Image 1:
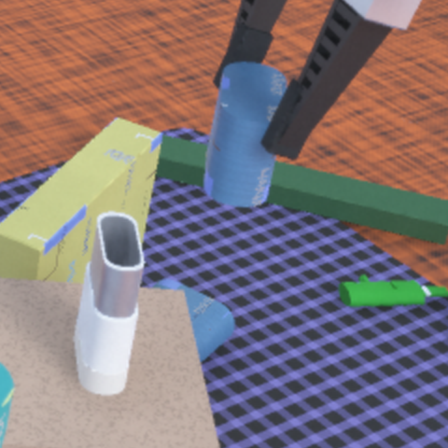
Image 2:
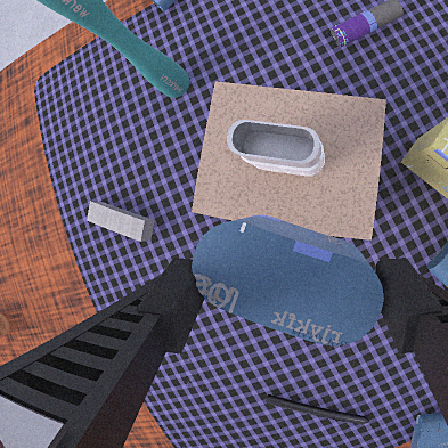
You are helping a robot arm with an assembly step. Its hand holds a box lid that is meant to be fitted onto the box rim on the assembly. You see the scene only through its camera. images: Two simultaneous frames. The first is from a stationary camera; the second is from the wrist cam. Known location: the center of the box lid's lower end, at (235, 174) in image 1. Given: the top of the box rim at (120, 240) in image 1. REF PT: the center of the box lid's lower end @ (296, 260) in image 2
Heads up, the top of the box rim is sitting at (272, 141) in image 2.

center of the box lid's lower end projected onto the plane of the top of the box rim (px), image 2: (301, 251)
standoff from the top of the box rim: 0.016 m

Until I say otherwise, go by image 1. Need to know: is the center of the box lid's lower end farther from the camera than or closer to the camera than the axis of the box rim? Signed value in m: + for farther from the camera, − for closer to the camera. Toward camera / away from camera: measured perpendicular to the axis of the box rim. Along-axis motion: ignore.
0.020

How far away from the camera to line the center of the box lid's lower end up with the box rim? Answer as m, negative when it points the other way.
-0.020
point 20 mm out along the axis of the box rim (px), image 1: (131, 180)
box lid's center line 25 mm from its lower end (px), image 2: (286, 284)

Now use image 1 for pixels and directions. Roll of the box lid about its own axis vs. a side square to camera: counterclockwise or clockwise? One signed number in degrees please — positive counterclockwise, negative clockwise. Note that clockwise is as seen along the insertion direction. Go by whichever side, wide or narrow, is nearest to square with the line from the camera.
5

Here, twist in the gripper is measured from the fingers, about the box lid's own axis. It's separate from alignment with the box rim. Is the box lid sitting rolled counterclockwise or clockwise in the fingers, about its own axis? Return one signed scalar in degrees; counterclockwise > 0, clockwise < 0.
-19

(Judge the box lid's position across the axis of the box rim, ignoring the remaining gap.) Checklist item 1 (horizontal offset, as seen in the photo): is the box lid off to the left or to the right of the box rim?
Right
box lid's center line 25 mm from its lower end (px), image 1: (253, 95)

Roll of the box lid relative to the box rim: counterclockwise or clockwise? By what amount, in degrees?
clockwise, 11°

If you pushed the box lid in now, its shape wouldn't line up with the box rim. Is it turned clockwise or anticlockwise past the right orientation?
It's turned clockwise past it.
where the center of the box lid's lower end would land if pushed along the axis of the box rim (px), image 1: (225, 221)
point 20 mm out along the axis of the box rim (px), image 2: (259, 127)
